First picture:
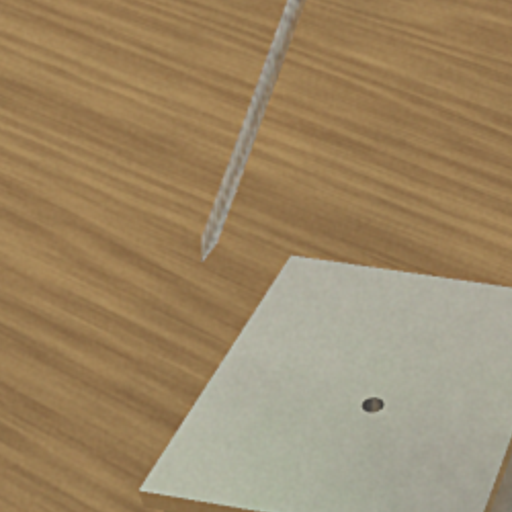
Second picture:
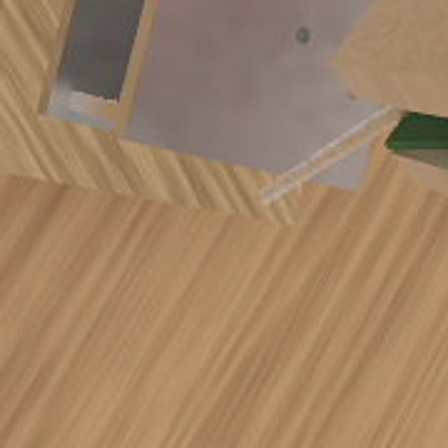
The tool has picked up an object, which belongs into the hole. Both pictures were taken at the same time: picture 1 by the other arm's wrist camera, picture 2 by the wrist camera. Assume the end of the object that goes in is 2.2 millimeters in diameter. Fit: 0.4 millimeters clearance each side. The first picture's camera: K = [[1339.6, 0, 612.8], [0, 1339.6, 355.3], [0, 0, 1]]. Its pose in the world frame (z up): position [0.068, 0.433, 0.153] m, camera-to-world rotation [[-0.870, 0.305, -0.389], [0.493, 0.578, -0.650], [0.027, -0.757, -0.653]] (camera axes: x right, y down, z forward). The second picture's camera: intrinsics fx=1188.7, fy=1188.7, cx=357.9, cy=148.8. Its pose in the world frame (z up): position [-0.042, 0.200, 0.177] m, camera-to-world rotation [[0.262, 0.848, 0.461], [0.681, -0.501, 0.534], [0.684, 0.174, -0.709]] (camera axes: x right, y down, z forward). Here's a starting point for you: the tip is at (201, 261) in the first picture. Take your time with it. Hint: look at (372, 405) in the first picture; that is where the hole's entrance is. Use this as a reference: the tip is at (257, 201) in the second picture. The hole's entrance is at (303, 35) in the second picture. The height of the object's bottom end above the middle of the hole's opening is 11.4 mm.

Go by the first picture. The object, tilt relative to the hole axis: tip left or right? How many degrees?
28° left
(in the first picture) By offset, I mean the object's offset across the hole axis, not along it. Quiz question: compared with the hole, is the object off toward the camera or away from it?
Away from it
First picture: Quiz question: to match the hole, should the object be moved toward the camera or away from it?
Toward it
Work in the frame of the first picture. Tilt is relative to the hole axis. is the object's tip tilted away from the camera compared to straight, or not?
no
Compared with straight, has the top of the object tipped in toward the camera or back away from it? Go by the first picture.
It has tipped 15 degrees back away from the camera.
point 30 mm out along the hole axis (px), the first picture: (349, 218)
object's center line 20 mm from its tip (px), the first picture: (250, 125)
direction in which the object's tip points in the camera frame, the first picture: [-0.41, 0.87, 0.28]
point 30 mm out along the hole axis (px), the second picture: (439, 57)
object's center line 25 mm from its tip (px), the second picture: (313, 164)
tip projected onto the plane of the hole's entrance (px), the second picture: (211, 186)
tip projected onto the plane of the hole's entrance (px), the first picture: (215, 326)
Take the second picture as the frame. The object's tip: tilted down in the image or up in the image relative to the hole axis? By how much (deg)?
19° down
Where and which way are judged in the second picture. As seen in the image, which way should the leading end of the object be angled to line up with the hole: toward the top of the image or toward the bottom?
top
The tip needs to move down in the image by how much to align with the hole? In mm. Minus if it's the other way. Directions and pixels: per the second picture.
-26.6
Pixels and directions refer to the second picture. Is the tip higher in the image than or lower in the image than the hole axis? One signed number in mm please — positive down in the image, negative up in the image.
26.6
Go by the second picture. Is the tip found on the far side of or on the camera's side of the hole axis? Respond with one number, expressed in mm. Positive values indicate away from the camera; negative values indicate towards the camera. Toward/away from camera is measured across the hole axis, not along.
-11.1
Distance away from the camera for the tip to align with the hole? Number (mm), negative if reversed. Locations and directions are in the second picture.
11.1
